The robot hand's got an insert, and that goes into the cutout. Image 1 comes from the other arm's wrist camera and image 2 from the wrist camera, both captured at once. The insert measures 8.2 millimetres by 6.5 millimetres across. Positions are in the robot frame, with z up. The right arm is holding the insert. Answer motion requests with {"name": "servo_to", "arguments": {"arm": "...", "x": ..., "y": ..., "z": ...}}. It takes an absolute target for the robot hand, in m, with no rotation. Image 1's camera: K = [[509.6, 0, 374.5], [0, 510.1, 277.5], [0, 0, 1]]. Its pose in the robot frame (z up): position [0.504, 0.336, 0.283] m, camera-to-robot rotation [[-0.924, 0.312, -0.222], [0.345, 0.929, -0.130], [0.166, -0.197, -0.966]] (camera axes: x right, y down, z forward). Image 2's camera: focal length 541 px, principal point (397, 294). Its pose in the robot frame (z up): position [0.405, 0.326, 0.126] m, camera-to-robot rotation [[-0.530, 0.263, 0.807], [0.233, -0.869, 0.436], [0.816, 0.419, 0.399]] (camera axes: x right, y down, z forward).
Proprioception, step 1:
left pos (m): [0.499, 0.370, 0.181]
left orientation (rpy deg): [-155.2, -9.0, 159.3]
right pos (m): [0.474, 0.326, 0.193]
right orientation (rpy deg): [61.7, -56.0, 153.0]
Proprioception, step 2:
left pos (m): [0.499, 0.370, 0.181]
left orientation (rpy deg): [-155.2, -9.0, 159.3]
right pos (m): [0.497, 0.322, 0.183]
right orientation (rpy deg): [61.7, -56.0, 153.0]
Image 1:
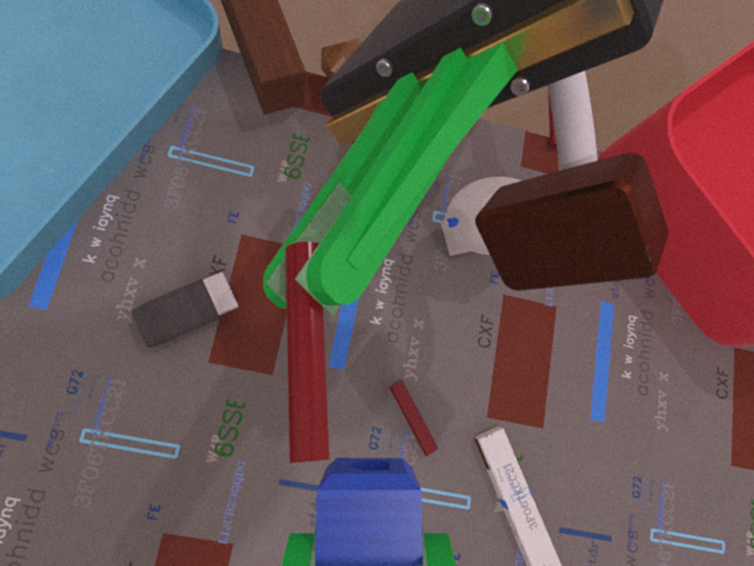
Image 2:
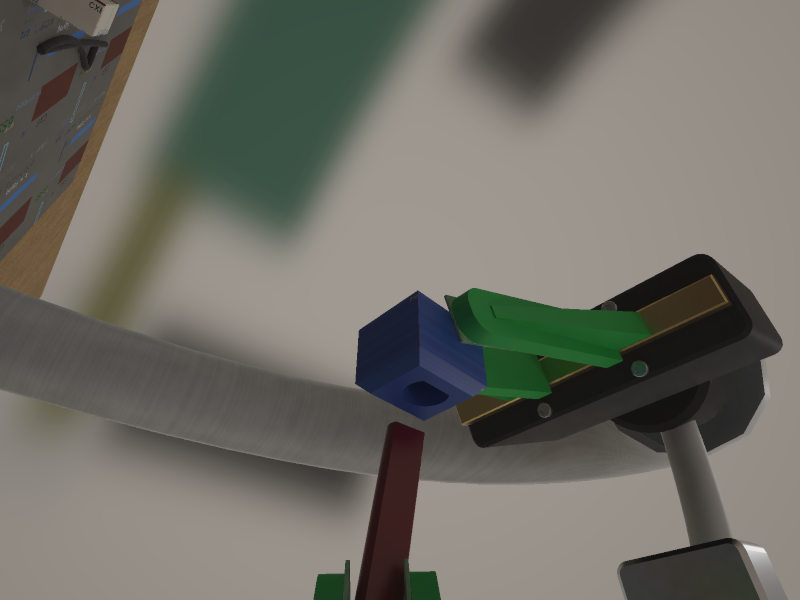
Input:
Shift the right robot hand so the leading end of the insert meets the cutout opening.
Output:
{"name": "servo_to", "arguments": {"arm": "right", "x": 0.486, "y": 0.328, "z": 0.179}}

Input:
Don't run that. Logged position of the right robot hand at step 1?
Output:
[0.474, 0.326, 0.193]

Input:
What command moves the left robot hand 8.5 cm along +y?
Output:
{"name": "servo_to", "arguments": {"arm": "left", "x": 0.499, "y": 0.455, "z": 0.181}}
